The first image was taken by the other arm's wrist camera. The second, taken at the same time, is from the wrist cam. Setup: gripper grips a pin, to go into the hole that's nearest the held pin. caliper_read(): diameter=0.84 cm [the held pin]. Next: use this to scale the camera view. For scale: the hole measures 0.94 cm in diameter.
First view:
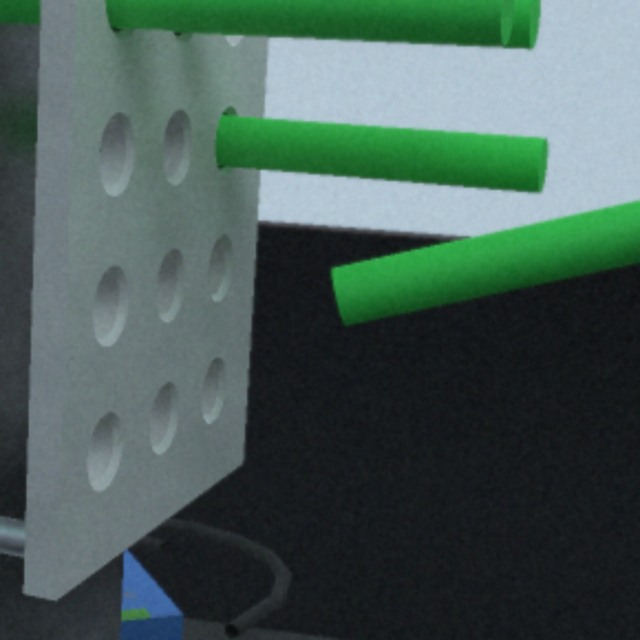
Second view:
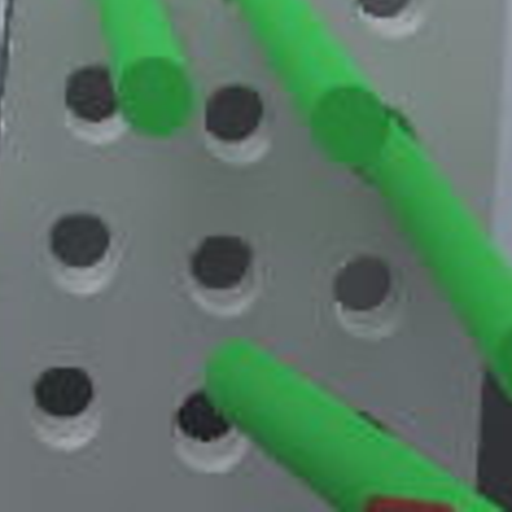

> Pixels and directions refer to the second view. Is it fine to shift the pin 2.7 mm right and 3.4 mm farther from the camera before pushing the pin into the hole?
Not yet. Tilt the pin's back end 19° left and 10° farther from the camera, pivoting on its tip. Then make that move, and push it straight in.
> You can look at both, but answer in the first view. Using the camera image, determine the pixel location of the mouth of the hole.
[171, 285]
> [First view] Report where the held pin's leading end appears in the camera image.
[338, 297]
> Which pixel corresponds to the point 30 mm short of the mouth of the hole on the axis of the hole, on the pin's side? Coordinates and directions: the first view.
[361, 308]
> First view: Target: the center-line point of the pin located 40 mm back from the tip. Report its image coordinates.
[624, 234]
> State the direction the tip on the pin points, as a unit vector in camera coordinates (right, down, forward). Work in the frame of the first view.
[-0.96, 0.21, 0.19]
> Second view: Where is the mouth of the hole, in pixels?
[224, 274]
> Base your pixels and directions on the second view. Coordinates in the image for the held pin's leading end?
[236, 379]
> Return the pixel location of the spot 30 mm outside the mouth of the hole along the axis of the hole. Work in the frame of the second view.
[270, 414]
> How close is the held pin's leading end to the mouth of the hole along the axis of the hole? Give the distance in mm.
27.6 mm
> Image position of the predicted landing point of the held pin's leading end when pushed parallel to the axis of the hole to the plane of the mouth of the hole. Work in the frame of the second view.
[199, 256]
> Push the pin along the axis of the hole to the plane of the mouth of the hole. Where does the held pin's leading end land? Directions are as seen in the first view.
[161, 276]
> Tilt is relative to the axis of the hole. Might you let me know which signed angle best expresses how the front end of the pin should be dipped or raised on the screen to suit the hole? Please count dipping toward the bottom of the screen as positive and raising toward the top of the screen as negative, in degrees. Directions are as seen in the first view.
-19°
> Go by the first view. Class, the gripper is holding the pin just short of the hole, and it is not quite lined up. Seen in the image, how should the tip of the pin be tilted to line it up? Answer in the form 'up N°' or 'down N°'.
up 19°
